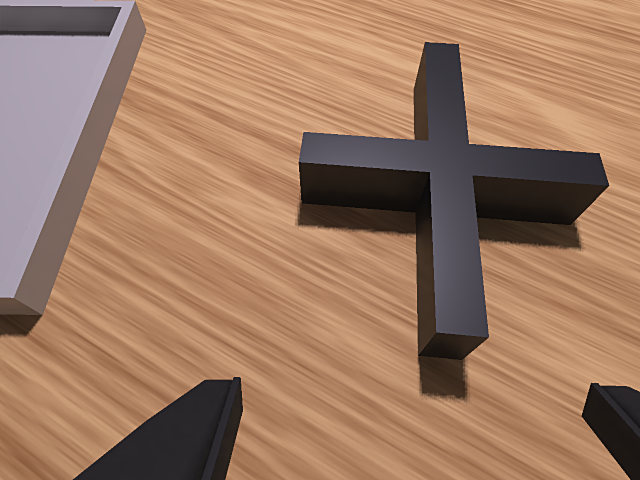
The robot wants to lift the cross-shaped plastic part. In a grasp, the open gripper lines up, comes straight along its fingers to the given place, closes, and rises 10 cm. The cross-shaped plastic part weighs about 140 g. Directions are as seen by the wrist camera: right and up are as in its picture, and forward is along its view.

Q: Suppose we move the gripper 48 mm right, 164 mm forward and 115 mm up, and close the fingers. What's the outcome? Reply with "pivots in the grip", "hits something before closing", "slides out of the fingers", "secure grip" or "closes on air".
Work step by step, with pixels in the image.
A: Open fingertips: (380, 87) and (487, 88)
Their height above the table: 11 mm
Way in: clear.
The fingers overlap it by 37 mm from their tips.
Width at the pads: 20 mm
Once gripped, the pads press on it head-on.
Weight: about 140 g
Center of mass: (441, 179)
The pads can hold that.
Answer: secure grip

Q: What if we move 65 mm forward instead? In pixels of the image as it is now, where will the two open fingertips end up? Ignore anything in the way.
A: (278, 322) and (461, 324)

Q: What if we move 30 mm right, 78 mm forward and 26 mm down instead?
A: (363, 385) and (531, 387)
